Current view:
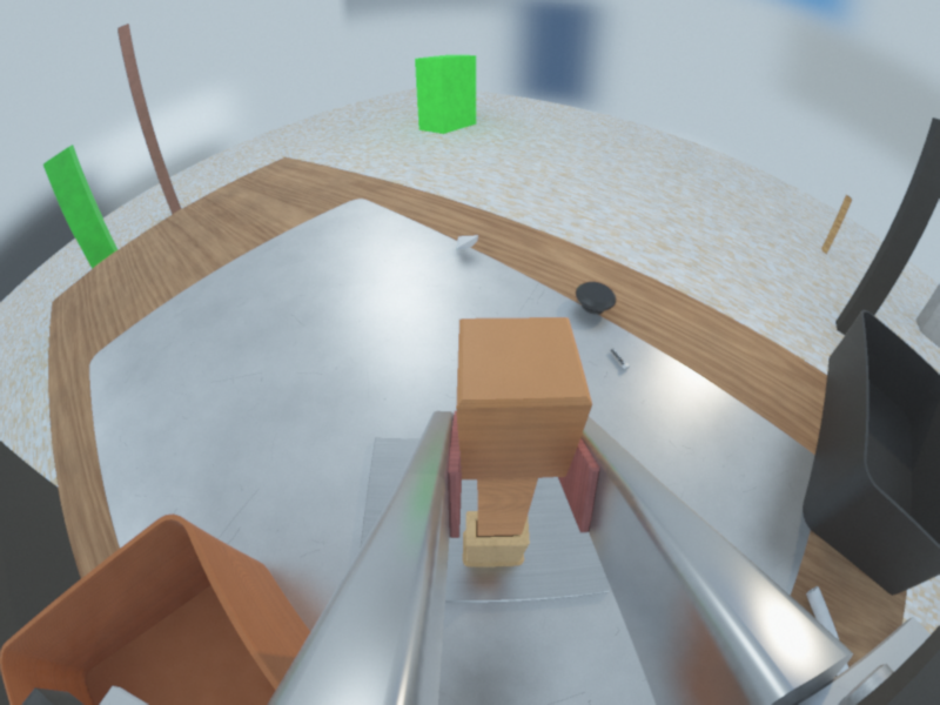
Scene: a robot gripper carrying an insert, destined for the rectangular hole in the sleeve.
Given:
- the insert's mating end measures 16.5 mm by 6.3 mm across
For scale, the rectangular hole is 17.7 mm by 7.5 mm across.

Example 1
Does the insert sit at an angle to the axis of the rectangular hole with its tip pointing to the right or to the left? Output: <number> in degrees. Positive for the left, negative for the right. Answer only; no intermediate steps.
-1.7

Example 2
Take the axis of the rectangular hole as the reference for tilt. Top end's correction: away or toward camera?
toward

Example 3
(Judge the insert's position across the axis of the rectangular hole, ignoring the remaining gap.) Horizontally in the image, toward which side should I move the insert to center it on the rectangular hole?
The left.

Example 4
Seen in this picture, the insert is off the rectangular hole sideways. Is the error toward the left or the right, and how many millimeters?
Toward the right, 0.8 mm

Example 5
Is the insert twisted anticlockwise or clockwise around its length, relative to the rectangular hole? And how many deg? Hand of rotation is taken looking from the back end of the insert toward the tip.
0.0 degrees

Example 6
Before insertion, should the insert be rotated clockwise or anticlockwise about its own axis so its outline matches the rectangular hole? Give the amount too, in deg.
0.0 degrees

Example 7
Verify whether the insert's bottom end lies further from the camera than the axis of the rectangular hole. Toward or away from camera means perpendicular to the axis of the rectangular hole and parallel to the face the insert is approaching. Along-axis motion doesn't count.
No

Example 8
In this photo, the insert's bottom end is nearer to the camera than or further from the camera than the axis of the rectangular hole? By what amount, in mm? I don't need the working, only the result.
Nearer, 3.8 mm

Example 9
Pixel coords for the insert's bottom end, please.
(499, 527)

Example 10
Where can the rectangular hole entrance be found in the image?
(497, 528)

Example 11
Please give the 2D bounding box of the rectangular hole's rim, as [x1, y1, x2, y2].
[475, 519, 519, 537]

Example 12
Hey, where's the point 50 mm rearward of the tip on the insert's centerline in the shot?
(507, 465)

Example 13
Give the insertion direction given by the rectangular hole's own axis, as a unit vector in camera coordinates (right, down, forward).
[0.01, 0.67, 0.74]

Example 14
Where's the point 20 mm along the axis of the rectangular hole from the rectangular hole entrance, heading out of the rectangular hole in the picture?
(500, 513)

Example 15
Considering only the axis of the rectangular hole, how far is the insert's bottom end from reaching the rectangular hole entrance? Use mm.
14.0 mm

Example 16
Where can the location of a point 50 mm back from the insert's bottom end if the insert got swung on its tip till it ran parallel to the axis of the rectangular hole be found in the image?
(511, 475)

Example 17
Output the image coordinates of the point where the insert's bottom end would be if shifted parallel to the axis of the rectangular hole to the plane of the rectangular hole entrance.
(497, 537)
